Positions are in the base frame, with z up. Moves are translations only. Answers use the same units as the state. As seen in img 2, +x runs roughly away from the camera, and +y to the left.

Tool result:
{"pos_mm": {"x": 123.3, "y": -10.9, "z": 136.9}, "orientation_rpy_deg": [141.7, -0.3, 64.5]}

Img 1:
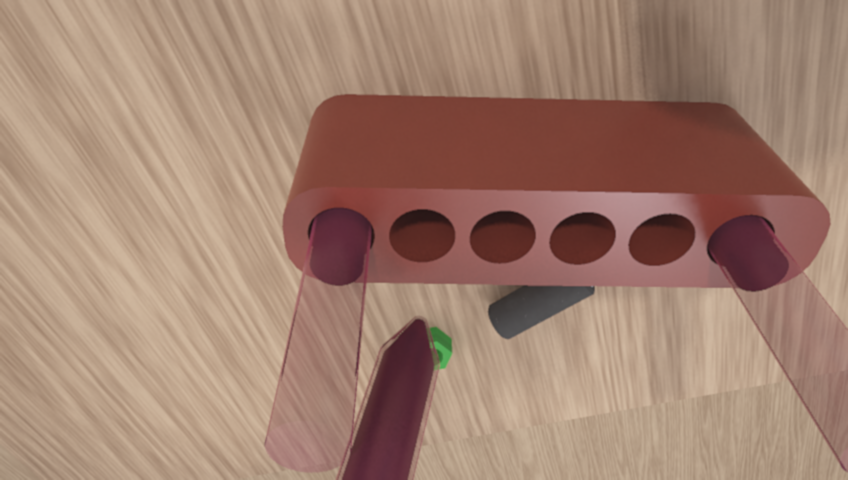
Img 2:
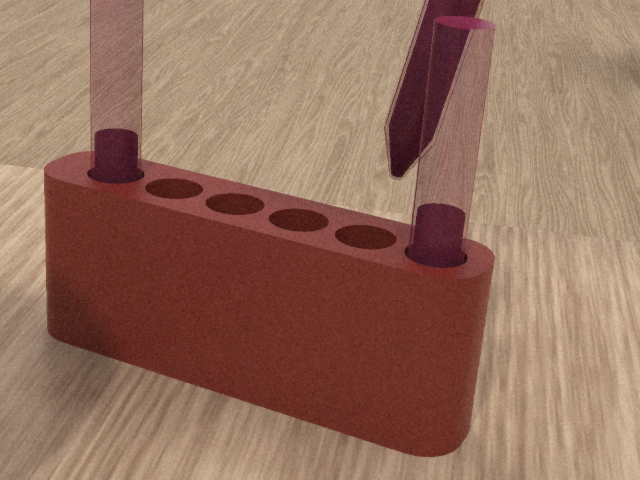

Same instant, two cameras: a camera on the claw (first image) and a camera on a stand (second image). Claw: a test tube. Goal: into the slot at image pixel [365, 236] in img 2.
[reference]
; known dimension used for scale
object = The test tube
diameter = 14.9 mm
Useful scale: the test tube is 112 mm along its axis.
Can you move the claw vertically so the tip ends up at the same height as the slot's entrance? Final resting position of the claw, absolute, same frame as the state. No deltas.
{"x": 123.3, "y": -10.9, "z": 125.0}
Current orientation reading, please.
[141.7, -0.3, 64.5]
